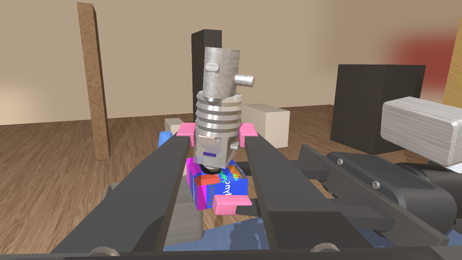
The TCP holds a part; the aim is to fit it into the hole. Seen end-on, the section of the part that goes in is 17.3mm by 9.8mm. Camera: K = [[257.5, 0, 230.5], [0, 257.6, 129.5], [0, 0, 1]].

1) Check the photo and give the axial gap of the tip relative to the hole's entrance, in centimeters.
0.06
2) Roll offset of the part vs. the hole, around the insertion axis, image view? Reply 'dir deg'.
cw 33.0
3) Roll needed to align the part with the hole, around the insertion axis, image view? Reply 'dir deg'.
ccw 33.0
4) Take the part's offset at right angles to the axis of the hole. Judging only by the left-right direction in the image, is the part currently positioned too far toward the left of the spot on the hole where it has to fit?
No
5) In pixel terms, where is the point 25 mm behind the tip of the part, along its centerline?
(217, 124)
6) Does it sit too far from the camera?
No.
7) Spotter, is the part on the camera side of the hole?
Yes
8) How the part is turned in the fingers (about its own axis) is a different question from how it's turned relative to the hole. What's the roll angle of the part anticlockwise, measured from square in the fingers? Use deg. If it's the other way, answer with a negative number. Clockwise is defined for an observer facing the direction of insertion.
-17.1
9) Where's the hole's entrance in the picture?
(210, 167)
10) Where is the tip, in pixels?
(214, 168)
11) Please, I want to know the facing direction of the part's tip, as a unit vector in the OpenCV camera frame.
[-0.09, 0.95, 0.29]
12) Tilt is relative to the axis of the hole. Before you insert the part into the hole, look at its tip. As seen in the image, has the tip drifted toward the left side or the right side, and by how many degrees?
The left side, 3.9 degrees
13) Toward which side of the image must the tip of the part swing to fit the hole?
Right
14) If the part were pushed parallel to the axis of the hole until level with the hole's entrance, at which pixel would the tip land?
(214, 169)
